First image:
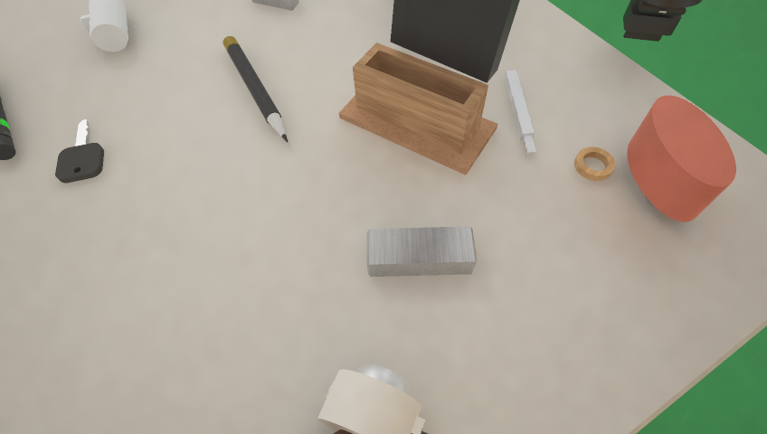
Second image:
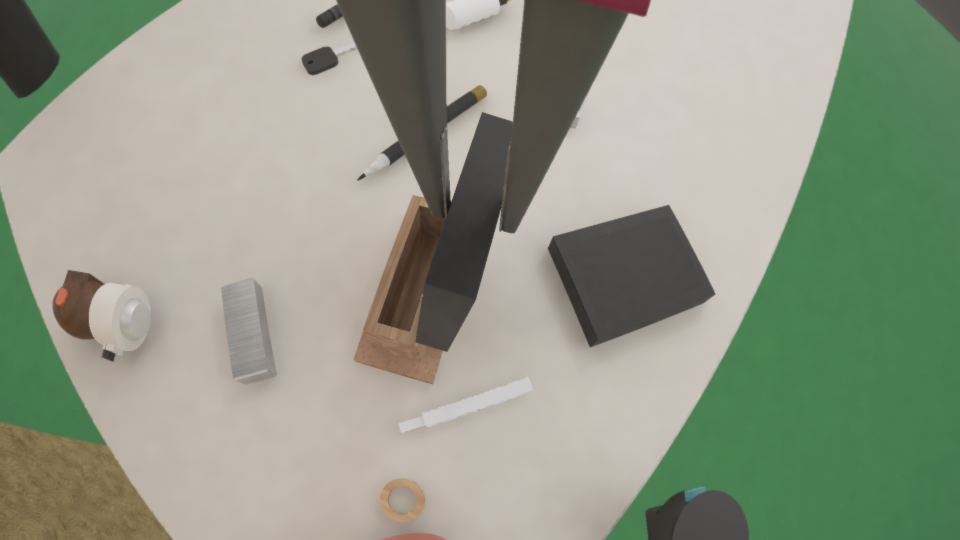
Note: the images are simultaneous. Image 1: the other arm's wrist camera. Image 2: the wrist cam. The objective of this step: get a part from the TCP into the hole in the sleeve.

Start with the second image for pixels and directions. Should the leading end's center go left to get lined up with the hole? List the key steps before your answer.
Leading end at (450, 282), hole at (414, 264)
Gap along the axis ≈ 2.3 mm
Pushed straight in, it lands at (450, 284)
Its miss has a component of 34.9 px right
Scale that way ≈ 2.26 px/mm
Offset = 34.9 / 2.26 = 15.4 mm
Final answer: yes
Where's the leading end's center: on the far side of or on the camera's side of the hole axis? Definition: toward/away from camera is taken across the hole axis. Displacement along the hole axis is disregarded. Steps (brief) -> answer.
The second image: leading end at (450, 282), hole at (414, 264)
The first image: leading end at (442, 56), hole at (419, 75)
Let g be the gap along the axis, d the offset away from the second image's camera, and s the offset to the right in the second image
s ≈ 15.5 mm
In the second image it looks -9.7 mm out along the axis: 0.42 g + 0.9 d - 0.08 s = -9.7
In the first image it looks 10.7 mm out along the axis: 0.76 g + 0.09 d + 0.64 s = 10.7
Solving: g = 2.3 mm, d = -10.5 mm
Final answer: camera's side
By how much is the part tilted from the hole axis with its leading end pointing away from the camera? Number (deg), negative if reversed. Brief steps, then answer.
If it were straight, the part would be seen about 23° from end-on
It's seen about 19° from end-on
Its rear end leans 23 - 19 = 4° towards the camera, so its leading end points away from the camera
Final answer: 4
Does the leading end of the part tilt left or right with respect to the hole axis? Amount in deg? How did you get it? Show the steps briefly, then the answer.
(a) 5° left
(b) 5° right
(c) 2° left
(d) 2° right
Leading end at (450, 282)
50 mm back along its center line: (466, 235)
If it were straight, that would be at (452, 225)
The difference has a component of 12.6 px right
At about 2.96 px/mm, that's 12.6 / 2.96 = 4.3 mm
Its rear end leans asin(4.3 / 50) = 5° that way, so its leading end points left
Final answer: a
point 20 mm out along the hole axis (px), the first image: (420, 44)
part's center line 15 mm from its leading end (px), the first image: (447, 31)
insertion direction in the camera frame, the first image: [0.03, 0.53, 0.85]
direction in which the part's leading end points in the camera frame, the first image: [-0.07, 0.59, 0.81]
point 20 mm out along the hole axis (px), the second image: (411, 244)
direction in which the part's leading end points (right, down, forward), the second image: [-0.16, 0.34, 0.93]
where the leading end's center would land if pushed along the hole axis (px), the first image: (442, 59)
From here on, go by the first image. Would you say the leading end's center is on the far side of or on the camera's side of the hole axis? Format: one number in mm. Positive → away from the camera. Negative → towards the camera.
14.2
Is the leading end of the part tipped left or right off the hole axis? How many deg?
left, 5°
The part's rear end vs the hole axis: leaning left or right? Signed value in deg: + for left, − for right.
-5
